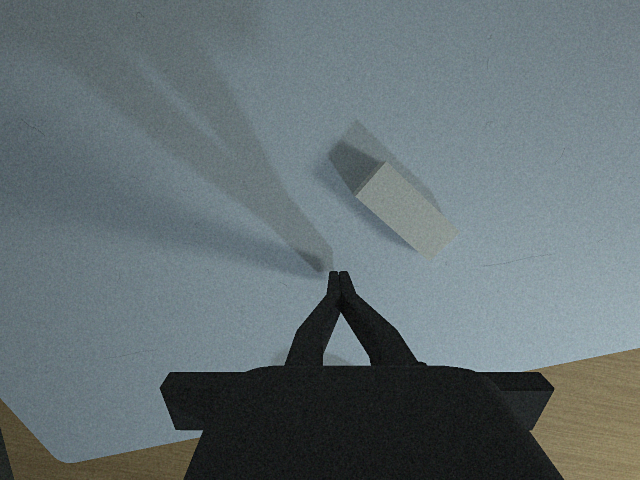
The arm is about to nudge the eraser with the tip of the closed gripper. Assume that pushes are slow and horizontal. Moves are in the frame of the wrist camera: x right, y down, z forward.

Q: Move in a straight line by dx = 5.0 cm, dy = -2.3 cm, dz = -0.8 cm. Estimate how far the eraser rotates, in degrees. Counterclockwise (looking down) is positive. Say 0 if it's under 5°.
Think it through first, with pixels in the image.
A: The push goes from (338, 281) to (431, 241).
In the image, it goes mostly right.
The center of mass is at (405, 212).
The push's line passes below the center of mass.
Pushing right, below the center of mass, turns it counterclockwise.
Answer: 27

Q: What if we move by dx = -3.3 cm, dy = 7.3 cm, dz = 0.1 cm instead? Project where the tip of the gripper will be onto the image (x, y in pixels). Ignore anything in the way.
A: (281, 407)

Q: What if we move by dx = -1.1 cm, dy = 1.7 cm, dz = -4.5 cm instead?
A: (319, 345)

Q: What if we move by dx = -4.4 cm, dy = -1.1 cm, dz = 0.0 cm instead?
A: (262, 262)

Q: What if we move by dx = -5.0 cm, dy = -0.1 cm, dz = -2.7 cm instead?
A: (235, 290)
